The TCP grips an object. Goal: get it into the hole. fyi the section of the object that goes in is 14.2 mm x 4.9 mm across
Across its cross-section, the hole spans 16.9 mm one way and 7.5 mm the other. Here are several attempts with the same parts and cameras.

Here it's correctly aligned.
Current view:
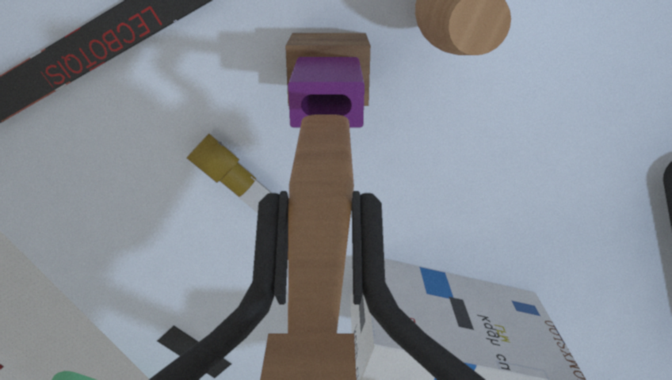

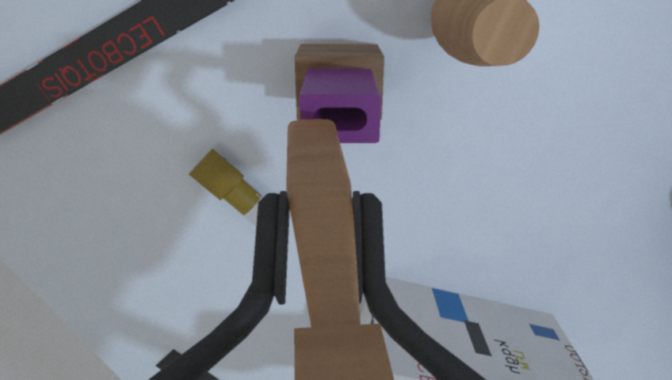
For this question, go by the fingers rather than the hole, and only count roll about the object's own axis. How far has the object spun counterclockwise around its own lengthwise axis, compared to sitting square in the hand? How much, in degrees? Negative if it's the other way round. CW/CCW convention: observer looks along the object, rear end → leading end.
0
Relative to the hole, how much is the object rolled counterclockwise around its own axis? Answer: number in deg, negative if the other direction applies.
0
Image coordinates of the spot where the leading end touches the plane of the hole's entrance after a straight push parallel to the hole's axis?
(311, 121)
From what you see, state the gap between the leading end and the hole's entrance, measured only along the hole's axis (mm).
3

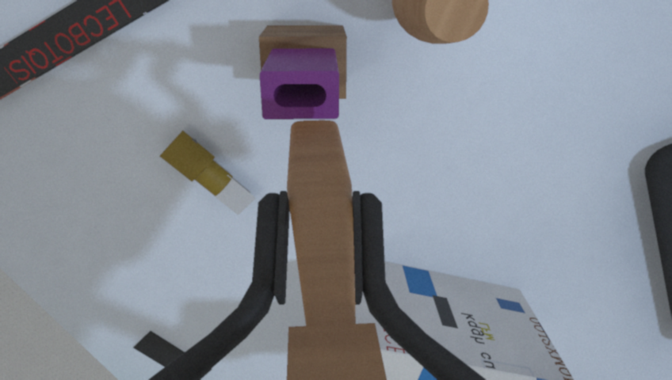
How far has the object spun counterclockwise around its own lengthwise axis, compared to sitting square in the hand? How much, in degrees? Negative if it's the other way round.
0
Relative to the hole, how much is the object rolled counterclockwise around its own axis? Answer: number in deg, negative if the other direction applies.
0
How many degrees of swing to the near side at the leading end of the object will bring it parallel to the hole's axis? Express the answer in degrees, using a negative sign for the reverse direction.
2
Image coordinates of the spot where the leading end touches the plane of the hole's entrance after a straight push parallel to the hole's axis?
(314, 114)
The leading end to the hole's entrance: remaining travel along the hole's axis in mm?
Unclear when looking along the axis: roughly 1 to 18 mm. A look from the side would help.

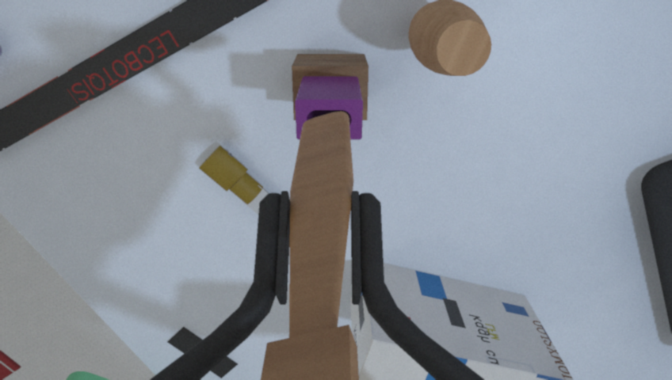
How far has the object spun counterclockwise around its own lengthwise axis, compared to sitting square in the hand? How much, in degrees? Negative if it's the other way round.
16
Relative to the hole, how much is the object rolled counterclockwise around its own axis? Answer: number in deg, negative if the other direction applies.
16
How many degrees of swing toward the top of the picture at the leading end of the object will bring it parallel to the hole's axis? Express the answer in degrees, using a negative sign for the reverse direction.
-2
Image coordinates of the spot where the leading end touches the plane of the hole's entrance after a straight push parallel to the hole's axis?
(327, 94)
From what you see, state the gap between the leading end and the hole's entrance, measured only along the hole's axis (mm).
33

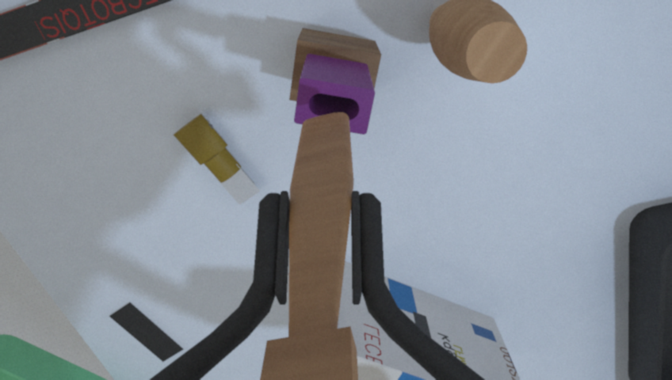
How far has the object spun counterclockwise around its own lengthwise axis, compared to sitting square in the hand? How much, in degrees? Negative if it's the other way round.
12
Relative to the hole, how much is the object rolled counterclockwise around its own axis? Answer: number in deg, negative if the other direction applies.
22
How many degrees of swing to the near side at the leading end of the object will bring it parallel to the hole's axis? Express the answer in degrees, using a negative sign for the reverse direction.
0
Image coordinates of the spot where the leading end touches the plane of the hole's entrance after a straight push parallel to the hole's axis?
(326, 105)
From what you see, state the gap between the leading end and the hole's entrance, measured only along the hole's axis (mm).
14
